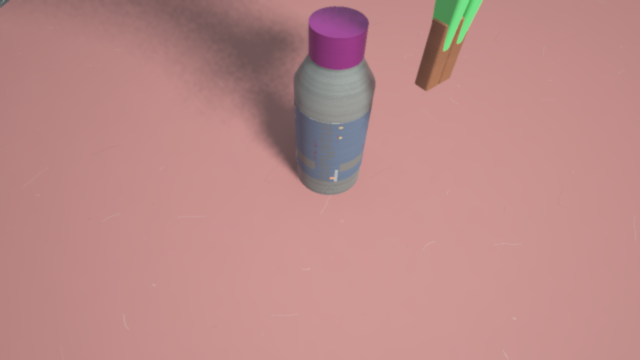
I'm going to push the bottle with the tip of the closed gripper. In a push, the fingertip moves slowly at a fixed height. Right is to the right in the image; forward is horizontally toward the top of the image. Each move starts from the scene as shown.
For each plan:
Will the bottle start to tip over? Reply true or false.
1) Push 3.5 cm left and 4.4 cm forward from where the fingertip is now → true
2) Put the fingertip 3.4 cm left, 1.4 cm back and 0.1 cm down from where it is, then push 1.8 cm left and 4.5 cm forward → true
